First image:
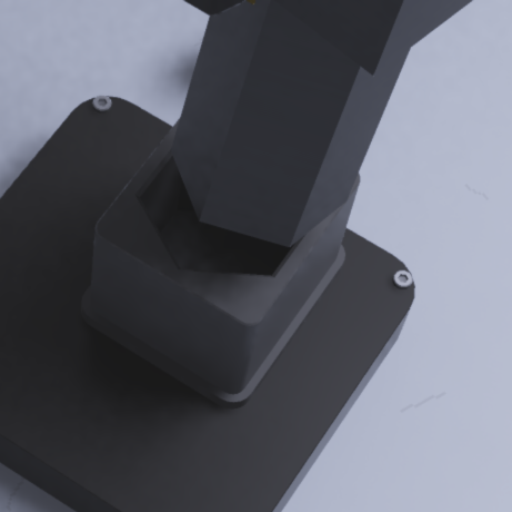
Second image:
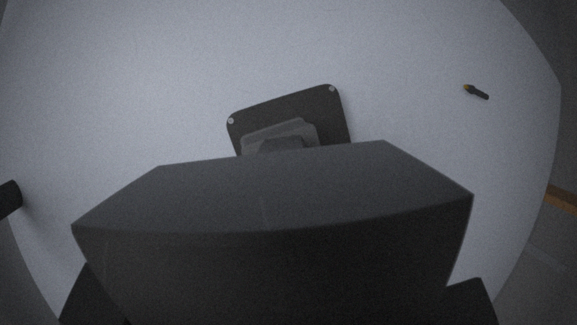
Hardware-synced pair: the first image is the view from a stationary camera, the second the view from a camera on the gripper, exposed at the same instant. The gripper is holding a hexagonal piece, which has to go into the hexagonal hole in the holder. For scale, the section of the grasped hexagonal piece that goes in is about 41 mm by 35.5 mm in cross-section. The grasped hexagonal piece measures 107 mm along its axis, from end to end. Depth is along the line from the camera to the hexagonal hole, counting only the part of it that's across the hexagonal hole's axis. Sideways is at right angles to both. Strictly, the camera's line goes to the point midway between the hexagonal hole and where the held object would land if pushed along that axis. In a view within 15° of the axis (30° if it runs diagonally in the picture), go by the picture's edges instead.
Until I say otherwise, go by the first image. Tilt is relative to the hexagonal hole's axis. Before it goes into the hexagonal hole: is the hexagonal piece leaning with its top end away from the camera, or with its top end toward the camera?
away

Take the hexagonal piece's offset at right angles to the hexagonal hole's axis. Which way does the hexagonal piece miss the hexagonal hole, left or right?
right

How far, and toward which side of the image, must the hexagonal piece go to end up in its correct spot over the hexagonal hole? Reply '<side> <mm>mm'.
left 5.3mm

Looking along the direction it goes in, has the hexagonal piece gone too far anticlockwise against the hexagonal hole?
No

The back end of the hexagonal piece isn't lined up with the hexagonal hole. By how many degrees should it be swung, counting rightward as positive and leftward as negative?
-5°
